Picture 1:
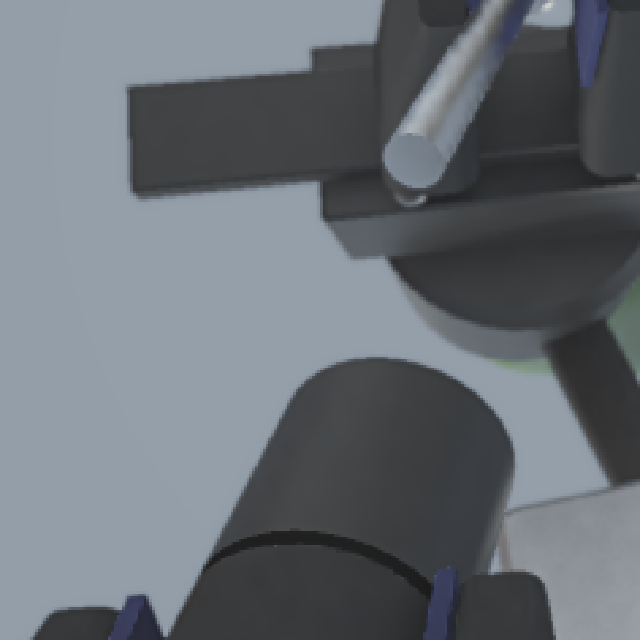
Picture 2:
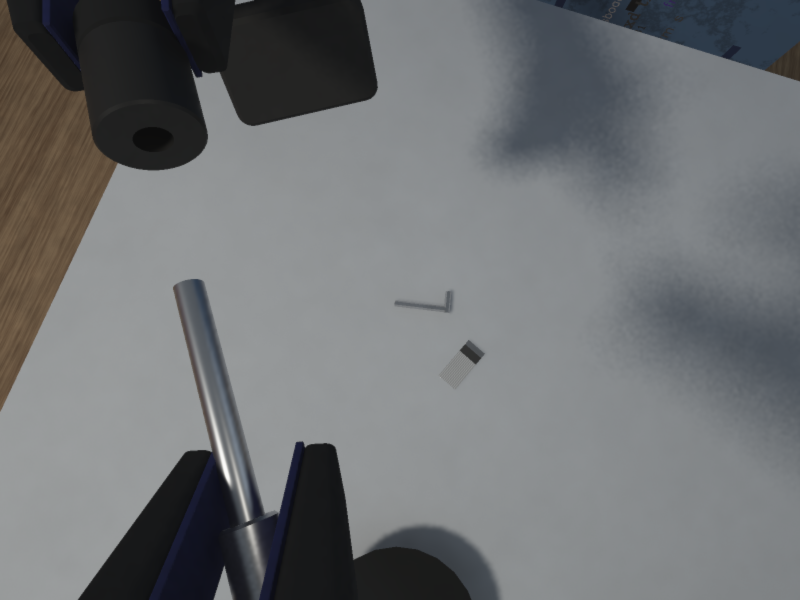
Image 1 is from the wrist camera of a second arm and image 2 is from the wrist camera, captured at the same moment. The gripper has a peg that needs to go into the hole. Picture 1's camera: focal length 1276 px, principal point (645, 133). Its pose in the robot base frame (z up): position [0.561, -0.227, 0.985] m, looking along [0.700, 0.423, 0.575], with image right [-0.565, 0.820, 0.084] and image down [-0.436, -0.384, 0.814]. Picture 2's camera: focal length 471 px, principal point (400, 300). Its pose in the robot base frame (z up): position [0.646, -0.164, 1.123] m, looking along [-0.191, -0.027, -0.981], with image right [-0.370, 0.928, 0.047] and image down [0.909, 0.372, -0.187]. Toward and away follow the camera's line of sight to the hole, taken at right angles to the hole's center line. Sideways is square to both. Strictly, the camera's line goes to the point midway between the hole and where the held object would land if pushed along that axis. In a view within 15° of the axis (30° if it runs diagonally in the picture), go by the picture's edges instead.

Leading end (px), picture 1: (413, 161)
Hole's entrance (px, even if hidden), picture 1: (400, 447)
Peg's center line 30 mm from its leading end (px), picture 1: (501, 11)
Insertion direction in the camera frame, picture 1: [-0.11, 0.49, -0.87]
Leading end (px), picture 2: (189, 285)
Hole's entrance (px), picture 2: (153, 139)
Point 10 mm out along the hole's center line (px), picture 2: (165, 192)
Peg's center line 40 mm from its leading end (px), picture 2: (250, 531)
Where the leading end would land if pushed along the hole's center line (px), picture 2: (166, 180)
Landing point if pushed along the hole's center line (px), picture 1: (329, 323)
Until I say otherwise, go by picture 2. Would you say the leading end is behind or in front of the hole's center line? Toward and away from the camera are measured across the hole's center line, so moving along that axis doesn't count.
Behind
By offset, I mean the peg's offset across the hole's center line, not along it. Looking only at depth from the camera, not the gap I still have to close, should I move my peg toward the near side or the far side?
Toward the near side.
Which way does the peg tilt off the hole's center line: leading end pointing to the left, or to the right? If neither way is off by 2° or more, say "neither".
neither
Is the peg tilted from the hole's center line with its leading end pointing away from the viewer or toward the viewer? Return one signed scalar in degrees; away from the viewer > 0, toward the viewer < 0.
1
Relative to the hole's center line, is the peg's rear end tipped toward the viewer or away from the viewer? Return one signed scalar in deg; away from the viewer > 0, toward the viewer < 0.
-1
